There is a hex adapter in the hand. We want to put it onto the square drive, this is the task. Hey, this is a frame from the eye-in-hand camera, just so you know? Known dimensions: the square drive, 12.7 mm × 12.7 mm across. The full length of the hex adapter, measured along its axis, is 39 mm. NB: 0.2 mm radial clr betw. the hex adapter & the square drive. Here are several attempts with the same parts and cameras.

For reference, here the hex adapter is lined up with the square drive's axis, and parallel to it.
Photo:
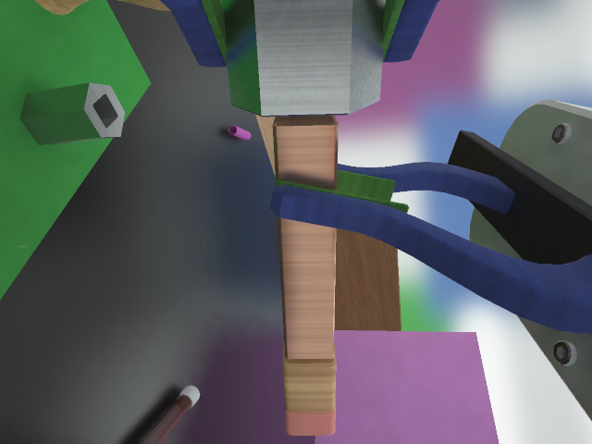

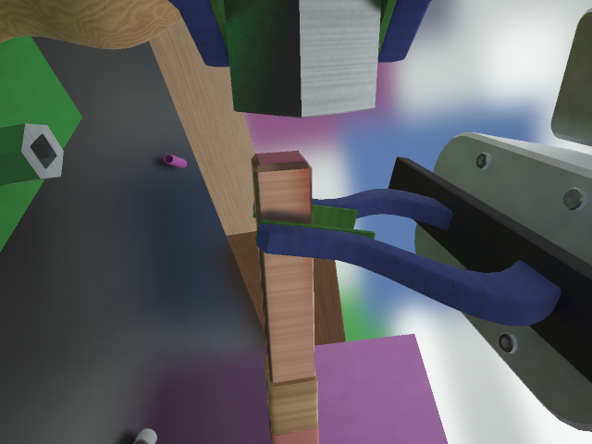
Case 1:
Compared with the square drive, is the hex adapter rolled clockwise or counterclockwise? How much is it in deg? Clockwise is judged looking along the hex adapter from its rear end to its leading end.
Counterclockwise, 17°
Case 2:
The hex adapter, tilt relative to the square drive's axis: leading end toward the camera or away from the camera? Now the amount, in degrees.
Away, 3°
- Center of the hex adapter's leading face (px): [305, 103]
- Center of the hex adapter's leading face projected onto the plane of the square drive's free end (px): [306, 162]
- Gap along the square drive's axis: 12.2 mm

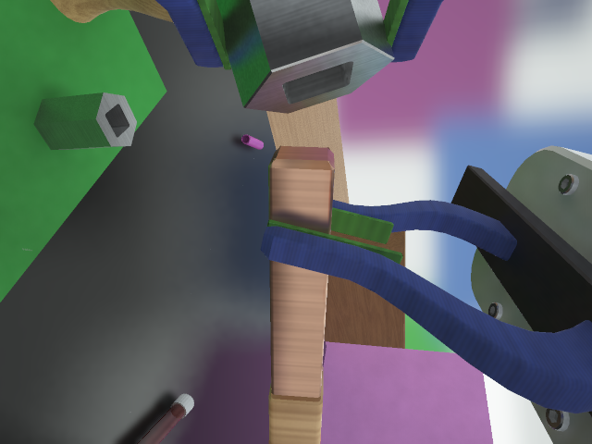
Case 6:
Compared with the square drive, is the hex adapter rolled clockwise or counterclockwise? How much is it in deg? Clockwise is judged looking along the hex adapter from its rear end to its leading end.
Counterclockwise, 3°
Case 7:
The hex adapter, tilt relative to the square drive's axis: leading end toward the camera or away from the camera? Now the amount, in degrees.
Toward, 25°
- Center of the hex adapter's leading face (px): [318, 84]
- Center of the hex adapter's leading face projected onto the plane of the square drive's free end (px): [315, 151]
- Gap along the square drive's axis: 12.9 mm

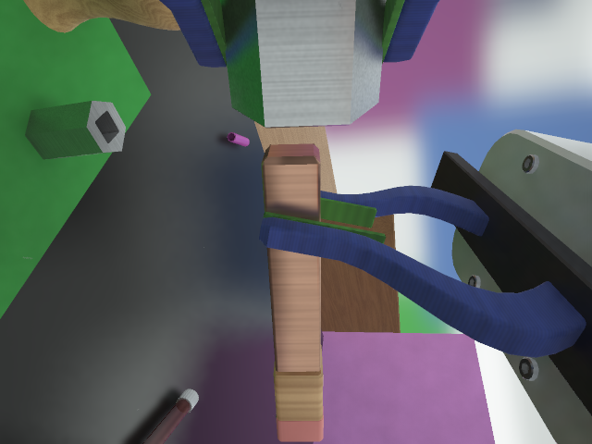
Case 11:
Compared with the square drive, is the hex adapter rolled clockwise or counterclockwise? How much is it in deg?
Counterclockwise, 1°
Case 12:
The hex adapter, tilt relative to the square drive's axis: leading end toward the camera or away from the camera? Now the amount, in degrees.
Away, 6°
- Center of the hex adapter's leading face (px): [305, 106]
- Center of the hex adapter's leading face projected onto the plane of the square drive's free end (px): [306, 153]
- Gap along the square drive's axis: 9.9 mm

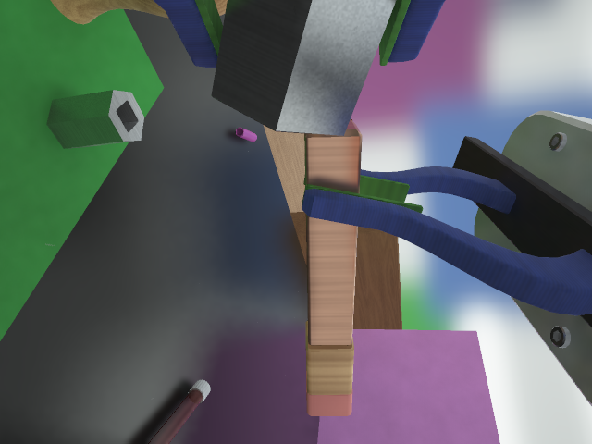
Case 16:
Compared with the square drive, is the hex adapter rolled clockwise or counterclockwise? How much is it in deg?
Clockwise, 30°
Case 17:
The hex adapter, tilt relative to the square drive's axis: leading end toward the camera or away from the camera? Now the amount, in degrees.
Away, 8°
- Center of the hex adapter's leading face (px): [281, 105]
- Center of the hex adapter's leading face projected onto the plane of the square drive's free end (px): [282, 134]
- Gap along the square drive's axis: 5.9 mm

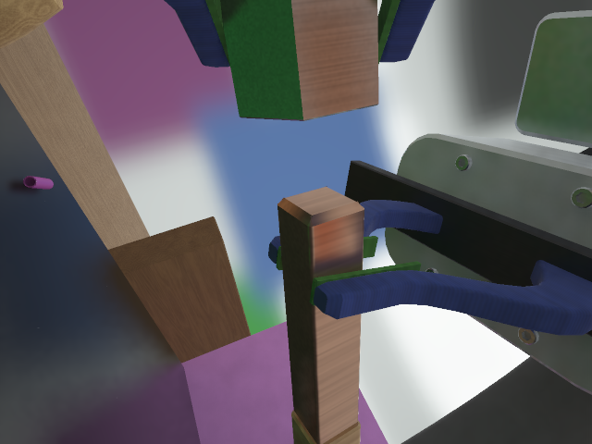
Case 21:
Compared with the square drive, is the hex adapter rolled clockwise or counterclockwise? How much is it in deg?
Clockwise, 7°
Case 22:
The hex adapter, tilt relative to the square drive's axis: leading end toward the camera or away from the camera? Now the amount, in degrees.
Away, 1°
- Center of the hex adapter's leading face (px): [310, 103]
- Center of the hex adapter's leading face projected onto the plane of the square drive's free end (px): [312, 178]
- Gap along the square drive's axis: 15.9 mm

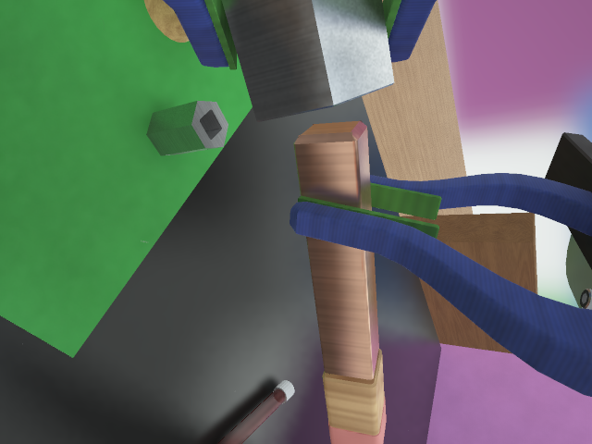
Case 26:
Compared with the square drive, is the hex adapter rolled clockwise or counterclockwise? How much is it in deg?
Clockwise, 5°
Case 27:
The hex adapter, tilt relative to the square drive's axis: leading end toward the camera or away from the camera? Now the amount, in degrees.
Toward, 1°
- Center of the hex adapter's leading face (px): [319, 100]
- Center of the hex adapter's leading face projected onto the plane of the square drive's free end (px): [321, 127]
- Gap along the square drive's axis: 5.3 mm
